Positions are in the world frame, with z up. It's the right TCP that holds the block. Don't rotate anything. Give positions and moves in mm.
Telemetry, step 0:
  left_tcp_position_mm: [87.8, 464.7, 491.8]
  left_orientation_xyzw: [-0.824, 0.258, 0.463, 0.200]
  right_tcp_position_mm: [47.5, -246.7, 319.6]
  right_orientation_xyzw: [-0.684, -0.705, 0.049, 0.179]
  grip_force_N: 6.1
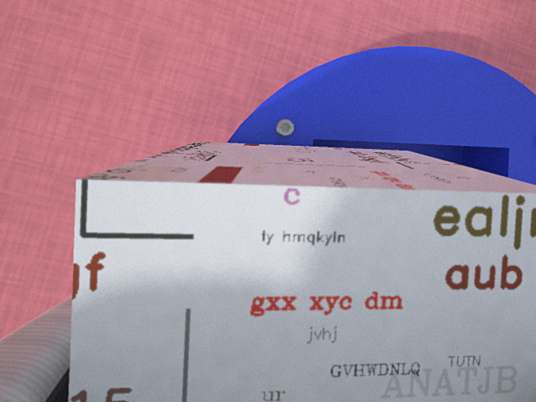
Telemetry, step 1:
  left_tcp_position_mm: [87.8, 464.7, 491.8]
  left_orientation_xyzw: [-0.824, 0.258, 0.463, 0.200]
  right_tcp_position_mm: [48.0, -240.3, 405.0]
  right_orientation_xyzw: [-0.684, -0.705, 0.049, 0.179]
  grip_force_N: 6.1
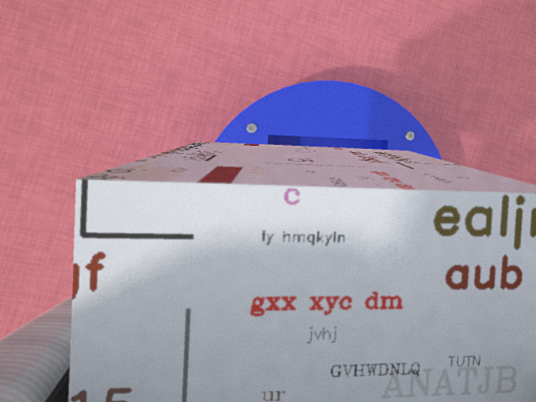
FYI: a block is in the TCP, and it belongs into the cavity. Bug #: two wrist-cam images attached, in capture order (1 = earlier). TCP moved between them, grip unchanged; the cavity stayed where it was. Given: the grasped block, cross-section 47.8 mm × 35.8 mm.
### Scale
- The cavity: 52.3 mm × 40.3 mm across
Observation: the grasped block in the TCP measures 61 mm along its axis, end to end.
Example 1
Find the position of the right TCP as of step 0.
[47.5, -246.7, 319.6]

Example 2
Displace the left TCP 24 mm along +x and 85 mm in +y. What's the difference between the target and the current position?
[24.0, 85.0, 0.0]

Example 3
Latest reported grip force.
6.1 N
